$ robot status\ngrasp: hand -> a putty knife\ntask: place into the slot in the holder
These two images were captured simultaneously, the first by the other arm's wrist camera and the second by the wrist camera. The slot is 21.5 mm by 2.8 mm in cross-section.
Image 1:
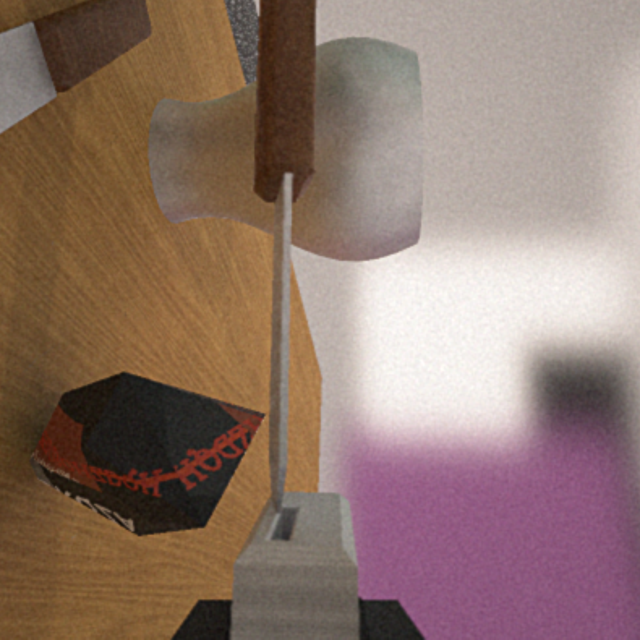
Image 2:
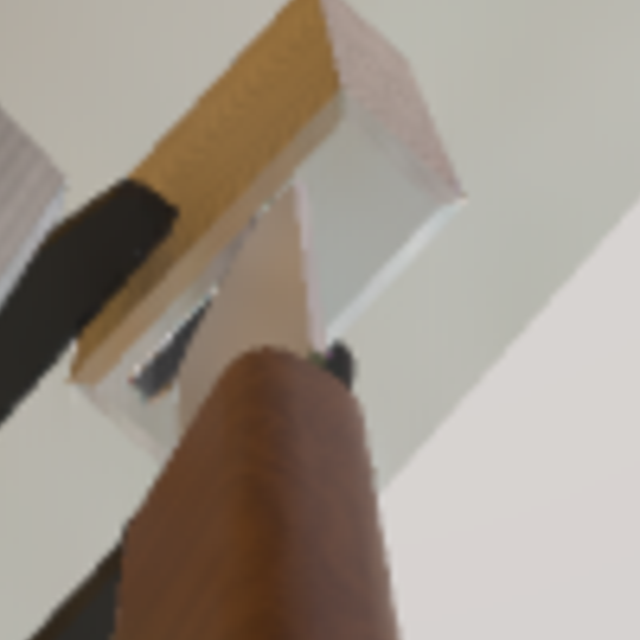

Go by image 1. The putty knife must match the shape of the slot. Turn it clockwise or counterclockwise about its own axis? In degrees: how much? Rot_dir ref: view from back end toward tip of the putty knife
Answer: 11 degrees clockwise
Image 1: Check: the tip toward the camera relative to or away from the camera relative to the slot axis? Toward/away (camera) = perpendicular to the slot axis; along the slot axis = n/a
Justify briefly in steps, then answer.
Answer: Image 1: tip at (275, 506), slot at (285, 519)
Image 2: tip at (243, 251), slot at (216, 311)
Let g be the gap along the axis, d the offset away from image 1's camera, and s the offset to the right in image 1
s ≈ -1.6 mm
In image 1 it looks 2.0 mm out along the axis: 0.97 g + 0.23 d = 2.0
In image 2 it looks -5.7 mm out along the axis: 0.29 g - 0.78 d + 0.56 s = -5.7
Solving: g = 0.6 mm, d = 6.4 mm
=> Away
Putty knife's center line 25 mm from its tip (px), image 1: (278, 358)
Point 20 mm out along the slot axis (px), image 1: (287, 391)
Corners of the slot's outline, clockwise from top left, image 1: (282, 504), (298, 504), (289, 539), (269, 539)
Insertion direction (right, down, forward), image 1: [-0.01, 0.98, -0.22]
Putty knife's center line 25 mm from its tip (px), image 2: (244, 332)
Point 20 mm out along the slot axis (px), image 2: (214, 381)
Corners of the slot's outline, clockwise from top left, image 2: (282, 219), (303, 239), (151, 403), (129, 383)
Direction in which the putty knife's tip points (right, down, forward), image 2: [-0.01, -0.04, 1.00]
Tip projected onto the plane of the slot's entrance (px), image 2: (243, 249)
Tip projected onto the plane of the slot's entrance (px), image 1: (275, 510)
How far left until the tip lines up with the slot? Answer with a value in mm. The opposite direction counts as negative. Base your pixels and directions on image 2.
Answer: +2.5
